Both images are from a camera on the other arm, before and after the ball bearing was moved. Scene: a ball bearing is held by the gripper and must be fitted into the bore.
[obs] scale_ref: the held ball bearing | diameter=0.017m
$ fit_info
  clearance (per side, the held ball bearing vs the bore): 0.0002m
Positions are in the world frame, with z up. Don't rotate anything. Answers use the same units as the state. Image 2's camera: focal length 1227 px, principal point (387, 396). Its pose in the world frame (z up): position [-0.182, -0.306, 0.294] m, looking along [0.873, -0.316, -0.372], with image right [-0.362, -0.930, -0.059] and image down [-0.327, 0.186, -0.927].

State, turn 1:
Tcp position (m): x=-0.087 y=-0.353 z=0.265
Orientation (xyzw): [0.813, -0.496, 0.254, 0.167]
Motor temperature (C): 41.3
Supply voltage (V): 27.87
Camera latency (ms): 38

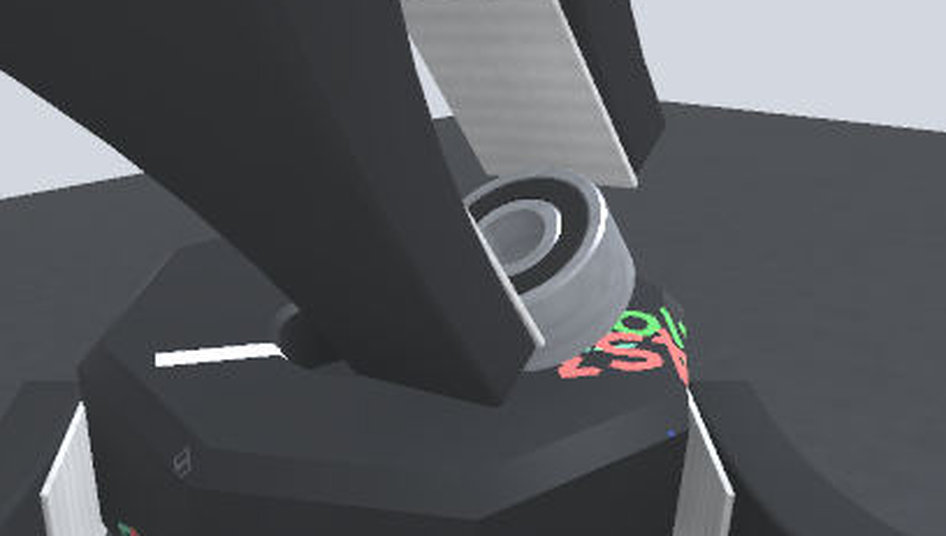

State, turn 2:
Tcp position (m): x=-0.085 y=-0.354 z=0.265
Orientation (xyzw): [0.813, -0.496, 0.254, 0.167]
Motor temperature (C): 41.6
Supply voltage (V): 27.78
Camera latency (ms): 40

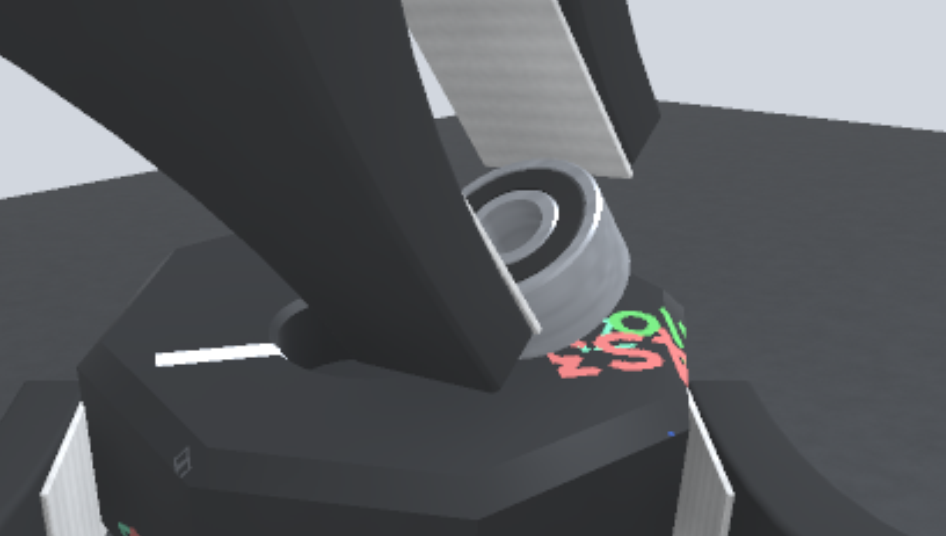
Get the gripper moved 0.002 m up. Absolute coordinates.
x=-0.085 y=-0.354 z=0.267
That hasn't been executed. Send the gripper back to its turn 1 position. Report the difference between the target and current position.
x=-0.002 y=0.001 z=0.000
